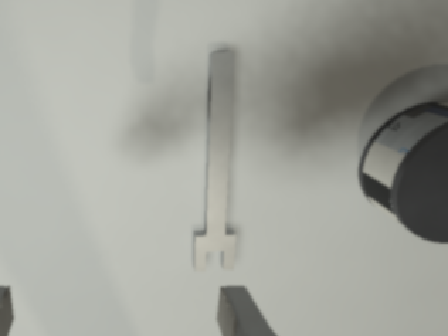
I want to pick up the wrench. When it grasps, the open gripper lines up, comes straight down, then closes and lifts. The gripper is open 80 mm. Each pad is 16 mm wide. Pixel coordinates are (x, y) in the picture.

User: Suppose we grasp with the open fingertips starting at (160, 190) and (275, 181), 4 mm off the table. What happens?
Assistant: It's held firmly, and lifts cleanly.
